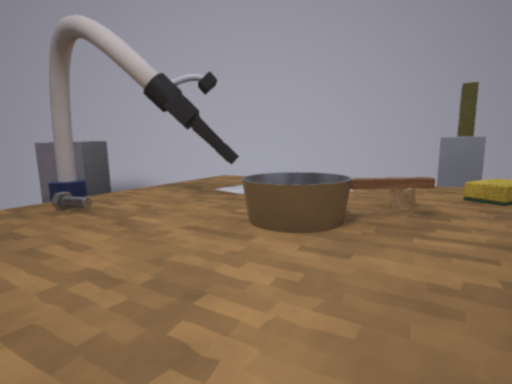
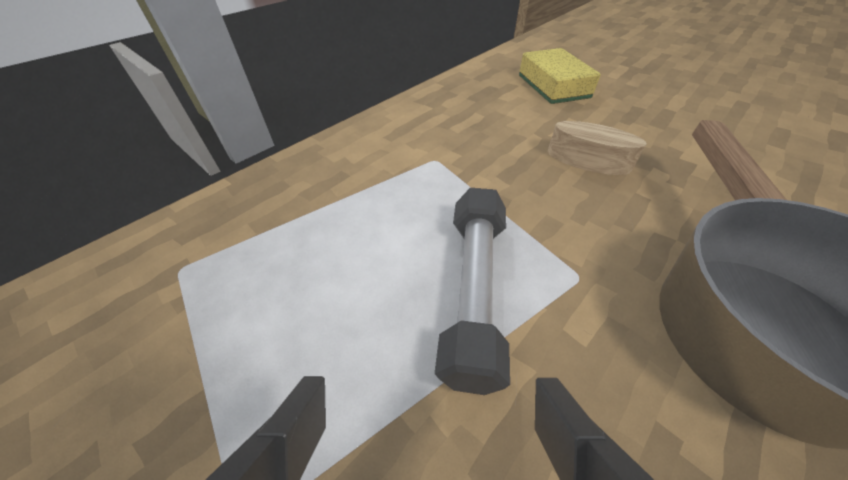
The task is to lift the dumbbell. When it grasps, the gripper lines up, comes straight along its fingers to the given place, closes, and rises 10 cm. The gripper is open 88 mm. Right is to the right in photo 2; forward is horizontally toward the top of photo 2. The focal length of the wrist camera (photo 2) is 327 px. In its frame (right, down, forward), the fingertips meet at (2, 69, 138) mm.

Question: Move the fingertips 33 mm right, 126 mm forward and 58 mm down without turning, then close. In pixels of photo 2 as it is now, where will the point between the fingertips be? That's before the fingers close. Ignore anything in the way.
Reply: (468, 255)

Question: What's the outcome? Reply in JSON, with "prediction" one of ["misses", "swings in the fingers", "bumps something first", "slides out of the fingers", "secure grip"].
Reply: {"prediction": "secure grip"}

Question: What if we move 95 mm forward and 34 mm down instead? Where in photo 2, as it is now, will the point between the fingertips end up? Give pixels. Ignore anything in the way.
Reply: (428, 269)

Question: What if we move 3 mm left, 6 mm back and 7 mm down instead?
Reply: (421, 422)
